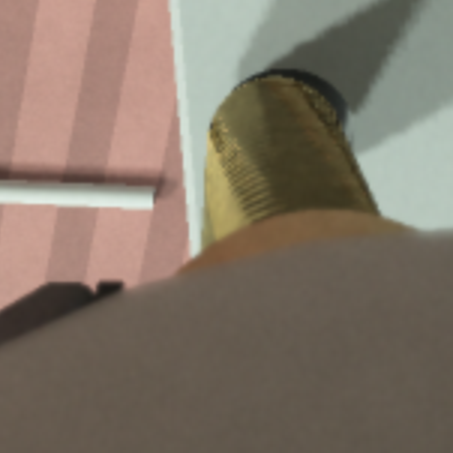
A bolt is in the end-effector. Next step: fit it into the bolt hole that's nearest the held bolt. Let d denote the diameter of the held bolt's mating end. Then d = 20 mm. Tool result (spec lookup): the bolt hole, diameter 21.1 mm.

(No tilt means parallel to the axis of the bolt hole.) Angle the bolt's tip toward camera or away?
toward
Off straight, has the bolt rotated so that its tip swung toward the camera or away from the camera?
Away from the camera
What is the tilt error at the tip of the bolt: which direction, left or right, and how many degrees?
Left, 2°
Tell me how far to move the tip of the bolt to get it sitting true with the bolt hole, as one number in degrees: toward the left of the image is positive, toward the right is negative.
-2°
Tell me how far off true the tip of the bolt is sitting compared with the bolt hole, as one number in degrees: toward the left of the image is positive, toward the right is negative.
2°
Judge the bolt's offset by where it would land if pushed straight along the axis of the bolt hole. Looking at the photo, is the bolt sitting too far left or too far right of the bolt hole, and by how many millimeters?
Too far left, 1.6 mm
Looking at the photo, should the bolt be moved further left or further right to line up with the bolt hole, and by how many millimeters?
Further right, 1.6 mm
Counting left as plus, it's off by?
1.6 mm
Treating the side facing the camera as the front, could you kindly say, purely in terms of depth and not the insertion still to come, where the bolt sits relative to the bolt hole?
In front of it
